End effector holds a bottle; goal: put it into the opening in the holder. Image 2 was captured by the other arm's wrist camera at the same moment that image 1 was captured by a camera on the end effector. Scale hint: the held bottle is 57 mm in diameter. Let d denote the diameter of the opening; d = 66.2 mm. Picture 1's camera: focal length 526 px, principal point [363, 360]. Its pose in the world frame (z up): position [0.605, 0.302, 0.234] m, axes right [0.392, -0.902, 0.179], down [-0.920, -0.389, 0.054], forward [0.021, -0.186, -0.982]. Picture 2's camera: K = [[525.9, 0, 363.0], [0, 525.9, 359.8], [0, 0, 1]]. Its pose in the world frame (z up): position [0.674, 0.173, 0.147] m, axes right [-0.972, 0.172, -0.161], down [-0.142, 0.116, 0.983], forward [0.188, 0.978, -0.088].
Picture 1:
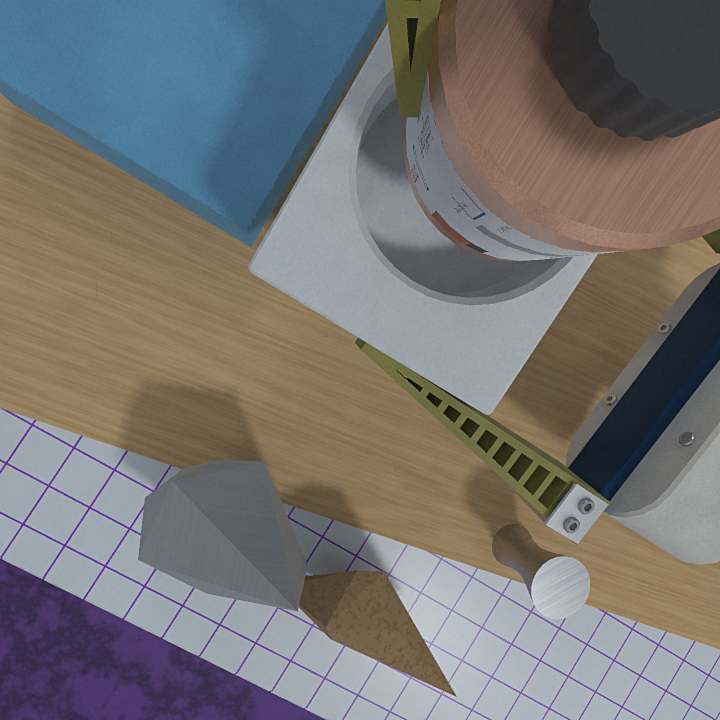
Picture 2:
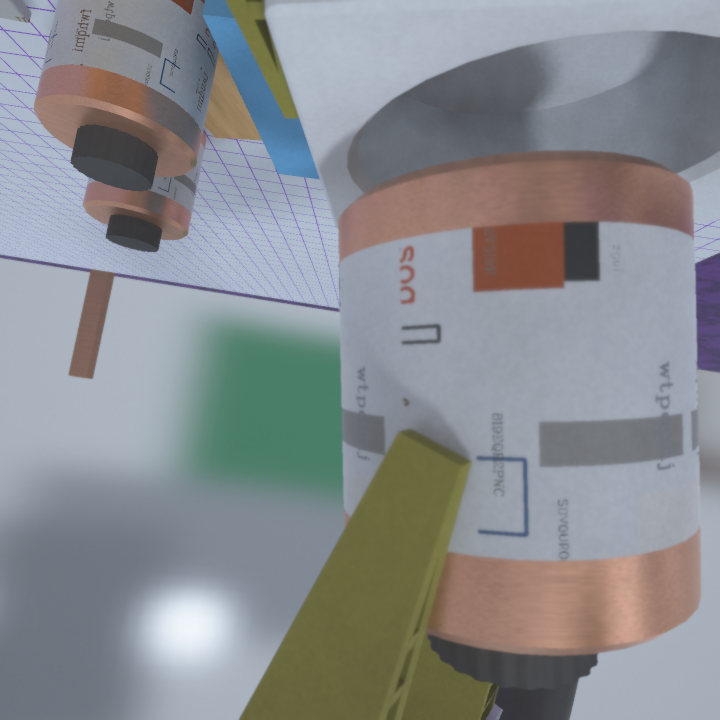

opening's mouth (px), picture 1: [478, 174]
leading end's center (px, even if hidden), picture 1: [517, 145]
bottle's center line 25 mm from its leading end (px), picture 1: [553, 114]
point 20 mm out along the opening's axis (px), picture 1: [502, 159]
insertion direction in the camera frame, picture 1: [-0.05, -0.17, 0.98]
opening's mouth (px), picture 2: [541, 161]
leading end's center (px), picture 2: [500, 210]
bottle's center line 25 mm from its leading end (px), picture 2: [503, 353]
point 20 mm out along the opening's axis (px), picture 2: [544, 271]
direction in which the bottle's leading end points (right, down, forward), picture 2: [-0.02, -1.00, 0.00]
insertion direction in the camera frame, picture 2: [-0.01, -1.00, 0.05]
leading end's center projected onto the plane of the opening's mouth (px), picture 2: [499, 155]
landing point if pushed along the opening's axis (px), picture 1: [504, 153]

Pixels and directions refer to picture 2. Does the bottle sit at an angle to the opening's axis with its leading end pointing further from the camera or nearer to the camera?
nearer

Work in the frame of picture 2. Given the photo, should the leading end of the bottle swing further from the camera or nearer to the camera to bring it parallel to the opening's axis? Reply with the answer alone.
further

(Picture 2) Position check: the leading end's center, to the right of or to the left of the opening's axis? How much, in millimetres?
left, 7.1 mm

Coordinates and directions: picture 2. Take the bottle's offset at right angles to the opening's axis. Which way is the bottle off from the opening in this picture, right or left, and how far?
Left, 7.1 mm

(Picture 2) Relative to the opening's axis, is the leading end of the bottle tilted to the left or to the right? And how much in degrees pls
0 degrees

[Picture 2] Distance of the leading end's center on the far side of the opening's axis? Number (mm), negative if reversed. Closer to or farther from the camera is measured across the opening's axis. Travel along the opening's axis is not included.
-4.9

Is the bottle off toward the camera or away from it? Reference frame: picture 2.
toward

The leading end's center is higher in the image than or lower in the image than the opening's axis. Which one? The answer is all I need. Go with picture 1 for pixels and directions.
higher
